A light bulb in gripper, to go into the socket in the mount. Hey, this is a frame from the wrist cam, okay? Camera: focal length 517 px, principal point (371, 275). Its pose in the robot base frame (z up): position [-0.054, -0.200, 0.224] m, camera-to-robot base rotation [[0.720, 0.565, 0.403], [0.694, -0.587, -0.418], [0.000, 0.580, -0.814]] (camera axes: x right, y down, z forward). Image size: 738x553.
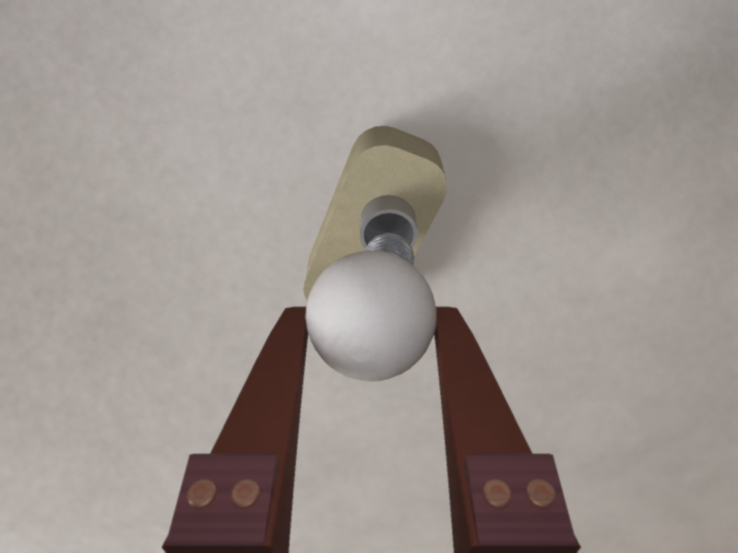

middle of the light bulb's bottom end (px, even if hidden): (389, 254)
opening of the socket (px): (388, 235)
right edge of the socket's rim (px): (413, 233)
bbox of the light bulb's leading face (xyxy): [367, 233, 412, 275]
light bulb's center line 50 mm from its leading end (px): (363, 340)
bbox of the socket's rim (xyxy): [363, 213, 413, 256]
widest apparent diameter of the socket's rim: 50 px
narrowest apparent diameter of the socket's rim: 43 px
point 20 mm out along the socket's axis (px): (390, 266)
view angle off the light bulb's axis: 27°
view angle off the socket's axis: 31°
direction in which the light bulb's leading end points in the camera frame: [0.16, -0.47, 0.87]
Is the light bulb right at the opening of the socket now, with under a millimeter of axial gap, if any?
no
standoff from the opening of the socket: 13 mm
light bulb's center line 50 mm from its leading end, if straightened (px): (395, 360)
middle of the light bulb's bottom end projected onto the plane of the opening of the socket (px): (388, 235)
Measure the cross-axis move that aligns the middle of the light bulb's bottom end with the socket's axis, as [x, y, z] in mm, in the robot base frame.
[0.0, 0.0, 0.0]
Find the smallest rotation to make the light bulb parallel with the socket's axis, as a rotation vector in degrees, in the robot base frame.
[-2, 12, 0]
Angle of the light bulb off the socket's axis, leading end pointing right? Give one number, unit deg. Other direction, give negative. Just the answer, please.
9
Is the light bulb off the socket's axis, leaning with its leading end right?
yes
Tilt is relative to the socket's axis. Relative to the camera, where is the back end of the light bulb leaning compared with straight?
Toward the camera
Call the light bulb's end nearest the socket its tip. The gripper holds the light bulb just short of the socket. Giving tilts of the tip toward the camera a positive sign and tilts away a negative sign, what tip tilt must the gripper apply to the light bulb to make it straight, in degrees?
+8°
